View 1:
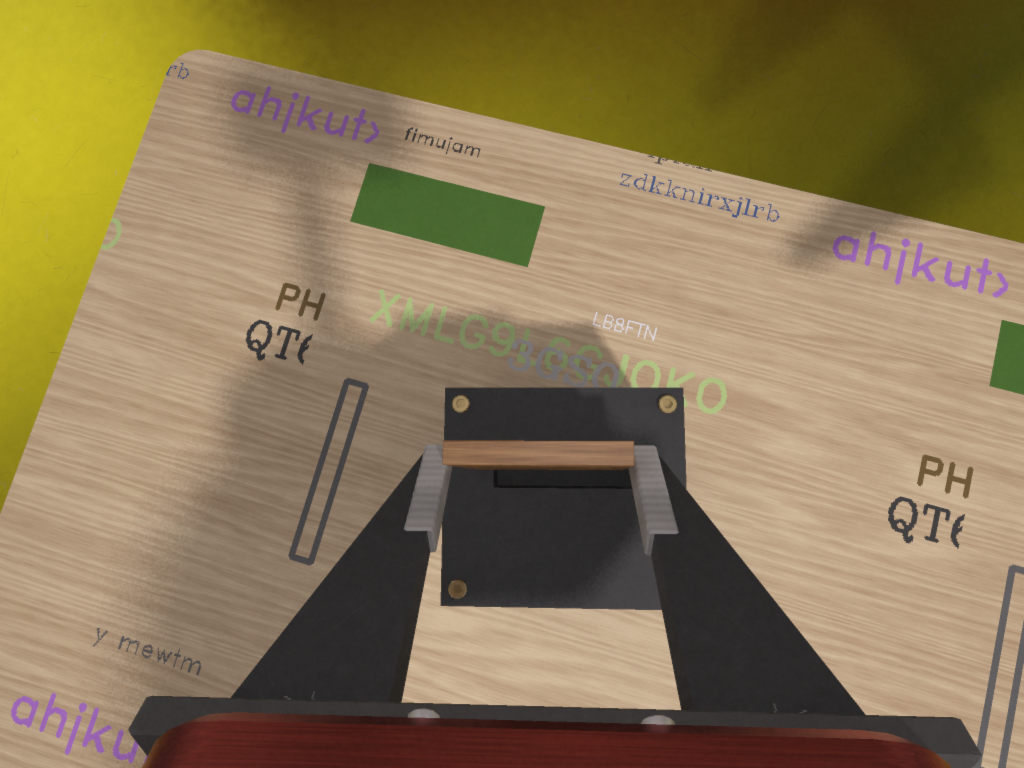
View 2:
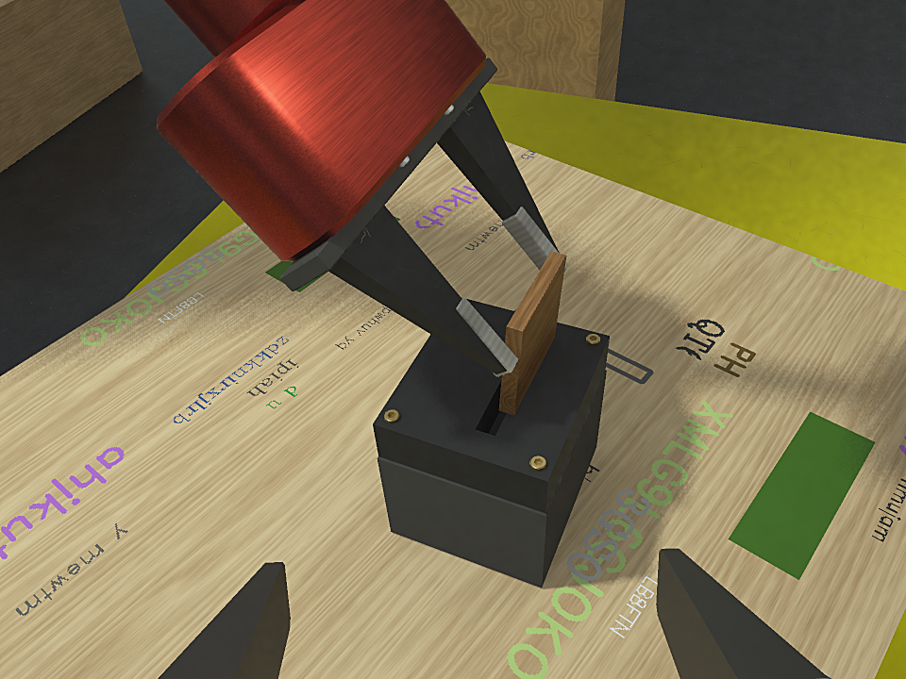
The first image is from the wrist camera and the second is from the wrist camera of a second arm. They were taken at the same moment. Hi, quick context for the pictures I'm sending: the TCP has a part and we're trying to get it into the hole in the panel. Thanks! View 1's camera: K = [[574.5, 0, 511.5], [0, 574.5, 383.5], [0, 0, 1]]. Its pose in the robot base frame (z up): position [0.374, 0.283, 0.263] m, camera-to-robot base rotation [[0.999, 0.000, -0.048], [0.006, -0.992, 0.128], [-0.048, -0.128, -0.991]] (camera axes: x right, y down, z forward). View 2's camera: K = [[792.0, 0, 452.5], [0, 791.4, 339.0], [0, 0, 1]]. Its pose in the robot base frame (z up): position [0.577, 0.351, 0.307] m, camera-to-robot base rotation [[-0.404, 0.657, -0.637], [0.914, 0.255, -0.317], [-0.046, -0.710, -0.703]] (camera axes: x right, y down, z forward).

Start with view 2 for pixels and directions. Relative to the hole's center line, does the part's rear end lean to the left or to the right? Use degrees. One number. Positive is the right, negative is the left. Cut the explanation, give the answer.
+4
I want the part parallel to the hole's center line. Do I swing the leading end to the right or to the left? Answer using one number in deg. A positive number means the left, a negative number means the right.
-4
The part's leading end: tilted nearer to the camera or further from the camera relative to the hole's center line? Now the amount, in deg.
Nearer, 3°
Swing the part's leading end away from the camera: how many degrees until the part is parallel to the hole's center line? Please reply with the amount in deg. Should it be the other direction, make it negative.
+3
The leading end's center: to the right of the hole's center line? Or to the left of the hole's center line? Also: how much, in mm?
Right, 7 mm
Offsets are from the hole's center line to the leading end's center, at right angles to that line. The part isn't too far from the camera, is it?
Yes, it is.
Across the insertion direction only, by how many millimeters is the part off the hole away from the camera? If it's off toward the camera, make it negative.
+6 mm
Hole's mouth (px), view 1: (570, 475)
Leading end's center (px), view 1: (545, 460)
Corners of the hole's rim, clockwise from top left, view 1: (493, 462), (648, 463), (648, 489), (493, 487)
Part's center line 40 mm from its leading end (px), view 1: (537, 453)
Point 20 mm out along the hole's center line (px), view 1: (574, 477)
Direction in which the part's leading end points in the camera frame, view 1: [0.11, 0.17, 0.98]
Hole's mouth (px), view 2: (509, 386)
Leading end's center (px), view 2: (528, 372)
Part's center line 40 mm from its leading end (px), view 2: (537, 293)
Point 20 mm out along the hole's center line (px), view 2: (509, 350)
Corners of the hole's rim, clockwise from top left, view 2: (521, 341), (540, 346), (495, 435), (475, 429)
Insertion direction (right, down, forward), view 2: [0.05, 0.71, 0.70]
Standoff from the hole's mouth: 2 mm
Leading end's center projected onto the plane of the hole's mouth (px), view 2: (528, 375)
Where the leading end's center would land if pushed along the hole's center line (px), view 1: (545, 460)
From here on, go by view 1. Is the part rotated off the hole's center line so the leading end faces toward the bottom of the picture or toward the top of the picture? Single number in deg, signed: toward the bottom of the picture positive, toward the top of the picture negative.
+3
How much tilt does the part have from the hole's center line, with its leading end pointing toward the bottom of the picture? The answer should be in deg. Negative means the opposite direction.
+3
